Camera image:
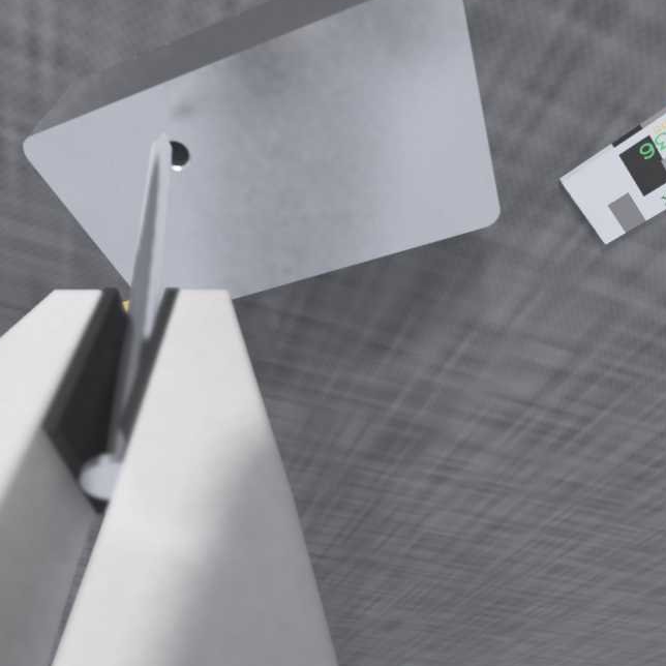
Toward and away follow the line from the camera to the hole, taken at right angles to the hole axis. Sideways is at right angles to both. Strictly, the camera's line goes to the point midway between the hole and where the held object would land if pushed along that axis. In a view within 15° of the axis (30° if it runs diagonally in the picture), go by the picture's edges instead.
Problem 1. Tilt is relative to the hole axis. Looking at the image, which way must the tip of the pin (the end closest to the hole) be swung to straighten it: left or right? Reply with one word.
right
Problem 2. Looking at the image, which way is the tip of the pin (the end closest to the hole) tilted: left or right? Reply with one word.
left
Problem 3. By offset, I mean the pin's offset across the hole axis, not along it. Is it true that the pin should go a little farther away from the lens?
Yes
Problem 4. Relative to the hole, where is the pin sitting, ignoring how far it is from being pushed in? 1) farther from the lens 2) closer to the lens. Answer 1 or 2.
2
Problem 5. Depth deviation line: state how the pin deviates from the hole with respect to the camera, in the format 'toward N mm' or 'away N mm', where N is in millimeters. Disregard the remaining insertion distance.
toward 4.9 mm
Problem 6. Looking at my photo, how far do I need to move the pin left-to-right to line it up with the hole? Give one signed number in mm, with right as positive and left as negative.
+3.2 mm
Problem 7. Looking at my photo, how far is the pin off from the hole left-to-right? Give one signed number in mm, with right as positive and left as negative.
-3.2 mm
